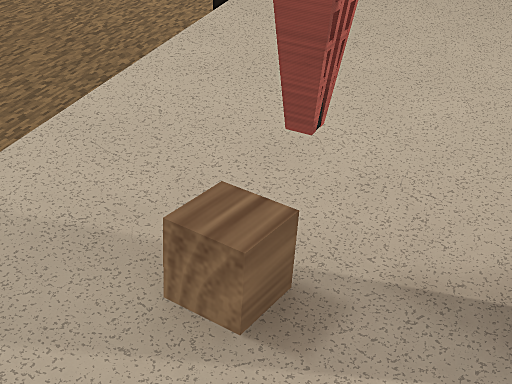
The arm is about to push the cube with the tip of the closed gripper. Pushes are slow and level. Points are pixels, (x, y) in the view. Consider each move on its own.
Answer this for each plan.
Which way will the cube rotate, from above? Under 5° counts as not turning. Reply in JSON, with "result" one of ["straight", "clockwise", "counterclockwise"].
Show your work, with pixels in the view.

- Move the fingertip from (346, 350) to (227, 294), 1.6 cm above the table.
Center of mass: (230, 254)
Looking along the push, its line passes 1.8 cm left of the center of mass.
Pushing on the left turns it clockwise.
Answer: {"result": "clockwise"}

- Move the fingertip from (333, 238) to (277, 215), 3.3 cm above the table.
Center of mass: (230, 254)
Looking along the push, its line passes 1.7 cm right of the center of mass.
Pushing on the right turns it counterclockwise.
Answer: {"result": "counterclockwise"}

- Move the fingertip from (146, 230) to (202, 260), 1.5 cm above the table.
Center of mass: (230, 254)
Looking along the push, its line passes 0.6 cm right of the center of mass.
Pushing on the right turns it counterclockwise.
Answer: {"result": "counterclockwise"}

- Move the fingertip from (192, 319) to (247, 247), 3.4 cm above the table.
Center of mass: (230, 254)
Looking along the push, its line passes 1.2 cm right of the center of mass.
Pushing on the right turns it counterclockwise.
Answer: {"result": "counterclockwise"}
